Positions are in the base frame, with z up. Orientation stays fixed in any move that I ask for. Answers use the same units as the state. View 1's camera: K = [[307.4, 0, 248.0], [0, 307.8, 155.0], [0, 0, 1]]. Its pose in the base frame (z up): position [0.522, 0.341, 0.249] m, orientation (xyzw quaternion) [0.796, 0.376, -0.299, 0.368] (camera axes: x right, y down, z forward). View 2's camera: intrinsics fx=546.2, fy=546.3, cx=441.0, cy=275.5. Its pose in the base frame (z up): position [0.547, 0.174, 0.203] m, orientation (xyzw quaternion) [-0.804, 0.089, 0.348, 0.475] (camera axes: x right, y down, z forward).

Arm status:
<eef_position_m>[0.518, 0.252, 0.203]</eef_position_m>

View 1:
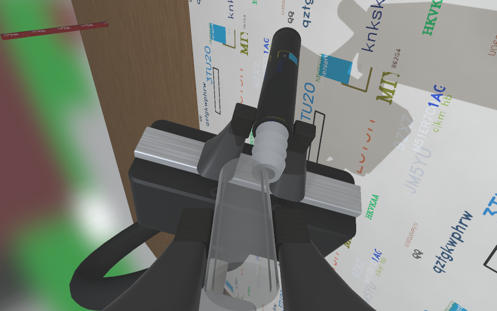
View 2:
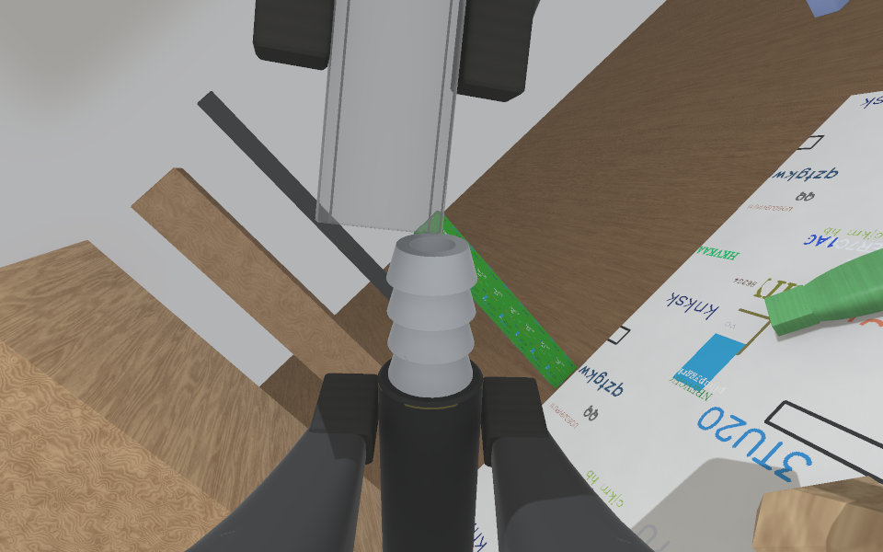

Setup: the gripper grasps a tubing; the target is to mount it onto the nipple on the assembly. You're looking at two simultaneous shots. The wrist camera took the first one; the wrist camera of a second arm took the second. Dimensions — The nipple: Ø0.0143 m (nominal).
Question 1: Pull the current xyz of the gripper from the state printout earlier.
[0.518, 0.252, 0.203]
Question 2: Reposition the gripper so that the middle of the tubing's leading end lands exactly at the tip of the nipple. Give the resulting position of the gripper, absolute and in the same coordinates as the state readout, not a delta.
[0.521, 0.255, 0.196]
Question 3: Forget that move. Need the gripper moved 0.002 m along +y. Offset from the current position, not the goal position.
[0.000, 0.002, 0.000]
